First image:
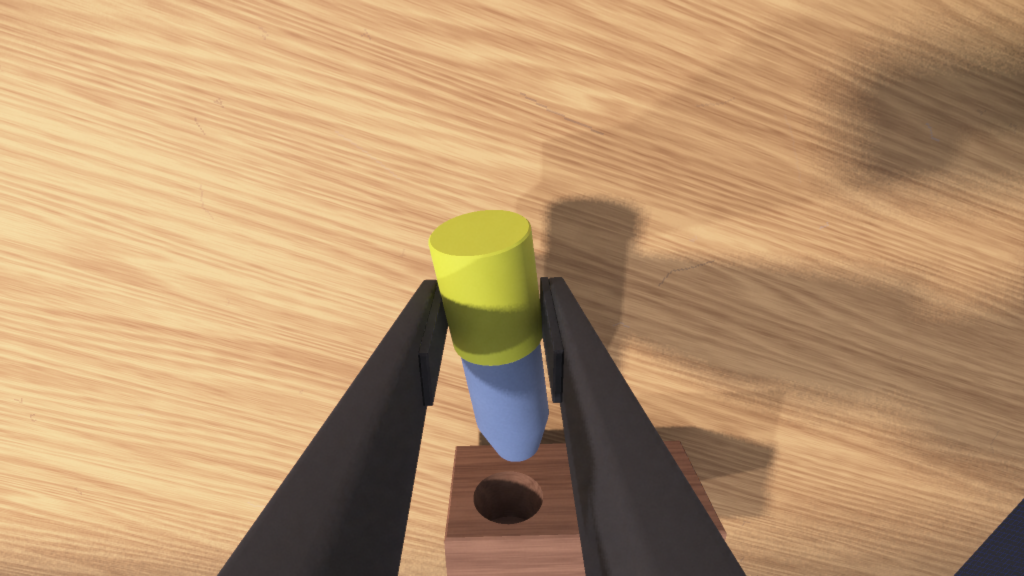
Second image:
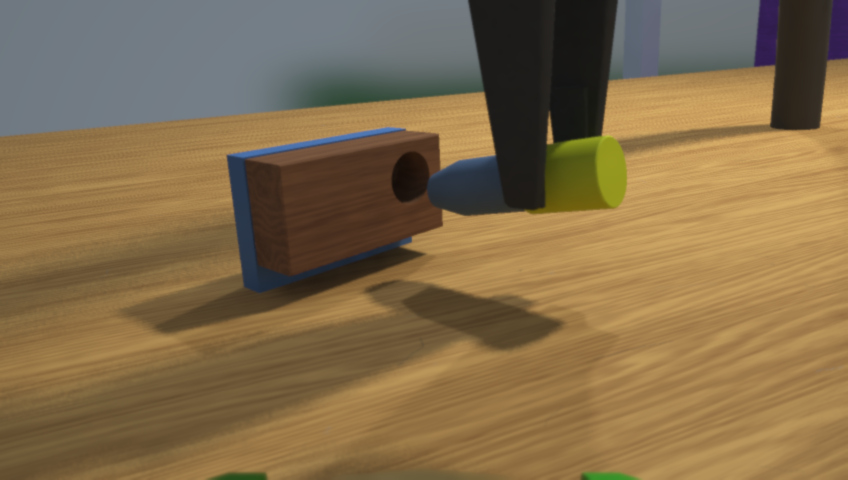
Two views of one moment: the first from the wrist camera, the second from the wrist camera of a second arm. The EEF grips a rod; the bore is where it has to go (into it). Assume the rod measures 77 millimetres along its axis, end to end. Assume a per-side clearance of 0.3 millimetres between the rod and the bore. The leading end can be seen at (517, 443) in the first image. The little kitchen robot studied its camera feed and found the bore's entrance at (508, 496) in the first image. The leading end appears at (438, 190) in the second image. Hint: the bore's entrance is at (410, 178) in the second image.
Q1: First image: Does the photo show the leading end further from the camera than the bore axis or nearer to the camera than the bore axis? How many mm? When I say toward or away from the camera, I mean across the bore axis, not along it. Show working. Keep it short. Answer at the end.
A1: The first image: leading end at (517, 443), bore at (508, 496)
The second image: leading end at (438, 190), bore at (410, 178)
Let g be the gap along the axis, d the offset away from the first image's camera, and s the offset to the right in the first image
s ≈ 3.3 mm
In the first image it looks 15.8 mm out along the axis: 0.72 g + 0.7 d - 0.01 s = 15.8
In the second image it looks 3.5 mm across the axis (down is positive): 0.96 d + 0.27 s = 3.5
Solving: g = 19.3 mm, d = 2.7 mm
=> 2.7 mm further
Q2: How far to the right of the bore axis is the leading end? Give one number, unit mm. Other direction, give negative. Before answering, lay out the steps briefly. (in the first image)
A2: Leading end at (517, 443), bore at (508, 496)
Gap along the axis ≈ 19.4 mm
Pushed straight in, it lands at (518, 490)
Its miss has a component of 10.0 px to the right
Scale that way ≈ 2.99 px/mm
Offset = 10.0 / 2.99 = 3.3 mm
=> +3.3
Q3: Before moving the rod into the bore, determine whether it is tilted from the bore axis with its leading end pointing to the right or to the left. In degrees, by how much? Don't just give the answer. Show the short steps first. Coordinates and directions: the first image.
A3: Leading end at (517, 443)
50 mm back along its center line: (495, 319)
If it were straight, that would be at (516, 301)
The difference has a component of 20.9 px to the left
At about 3.59 px/mm, that's 20.9 / 3.59 = 5.8 mm
Its back end leans asin(5.8 / 50) = 7° that way, so its leading end points to the right
=> 7° right
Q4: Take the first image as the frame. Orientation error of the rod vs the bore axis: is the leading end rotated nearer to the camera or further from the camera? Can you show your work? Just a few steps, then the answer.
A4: If it were straight, the rod would be seen about 51° from end-on
It's seen about 41° from end-on
Its back end leans 51 - 41 = 10° nearer to the camera, so its leading end points further from the camera
=> Further
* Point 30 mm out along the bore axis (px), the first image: (506, 421)
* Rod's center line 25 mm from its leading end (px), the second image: (488, 185)
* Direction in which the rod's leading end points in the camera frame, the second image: [-0.77, 0.04, 0.64]
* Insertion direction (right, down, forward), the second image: [-0.71, -0.17, 0.68]
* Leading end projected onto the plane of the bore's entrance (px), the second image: (405, 185)
